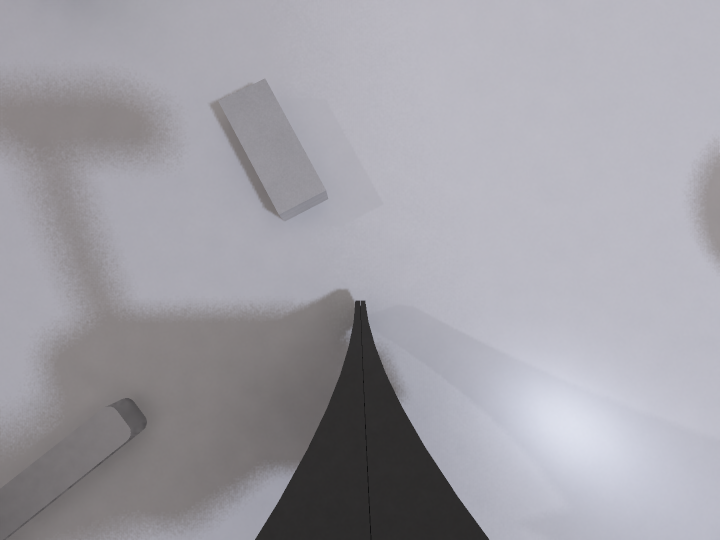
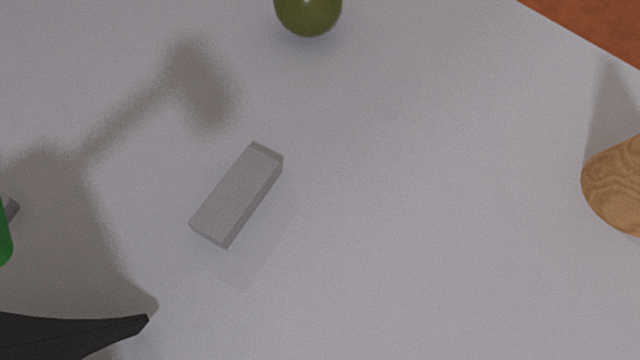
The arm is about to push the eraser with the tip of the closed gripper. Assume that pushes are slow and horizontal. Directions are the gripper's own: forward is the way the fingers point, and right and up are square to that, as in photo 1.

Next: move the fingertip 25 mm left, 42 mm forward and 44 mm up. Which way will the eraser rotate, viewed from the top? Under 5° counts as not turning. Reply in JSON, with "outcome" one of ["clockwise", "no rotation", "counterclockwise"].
{"outcome": "counterclockwise"}
